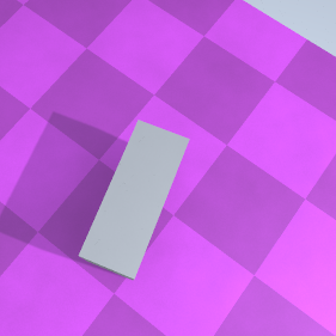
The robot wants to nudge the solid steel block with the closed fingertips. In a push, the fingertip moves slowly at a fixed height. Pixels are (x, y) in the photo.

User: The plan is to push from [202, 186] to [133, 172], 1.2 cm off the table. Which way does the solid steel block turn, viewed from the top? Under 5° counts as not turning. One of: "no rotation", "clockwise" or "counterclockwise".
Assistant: counterclockwise
